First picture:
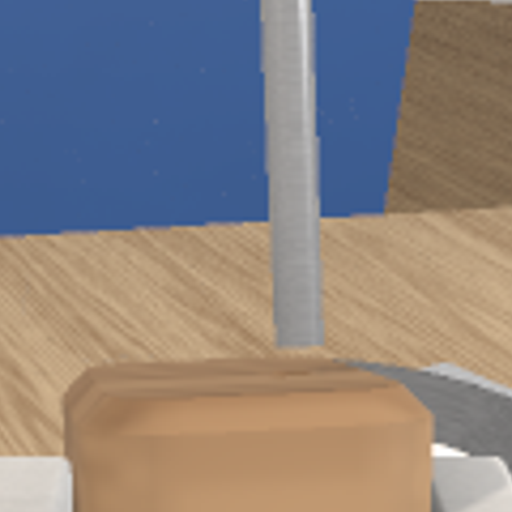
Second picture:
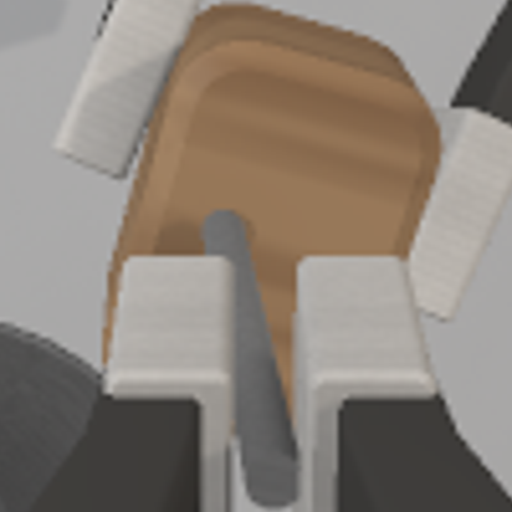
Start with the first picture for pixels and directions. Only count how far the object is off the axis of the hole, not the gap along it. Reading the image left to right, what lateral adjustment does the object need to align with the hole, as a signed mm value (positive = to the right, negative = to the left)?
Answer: -1 mm
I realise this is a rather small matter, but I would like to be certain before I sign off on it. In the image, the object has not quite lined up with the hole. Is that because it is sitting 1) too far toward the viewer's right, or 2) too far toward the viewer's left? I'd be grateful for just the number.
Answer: 1
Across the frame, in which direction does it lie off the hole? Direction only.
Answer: right
